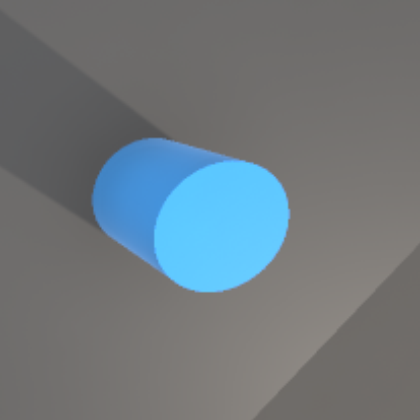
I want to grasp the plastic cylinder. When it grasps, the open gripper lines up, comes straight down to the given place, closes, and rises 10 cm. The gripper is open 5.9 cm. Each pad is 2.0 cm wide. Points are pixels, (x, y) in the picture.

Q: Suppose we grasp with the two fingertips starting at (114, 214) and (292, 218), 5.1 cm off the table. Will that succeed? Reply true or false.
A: true
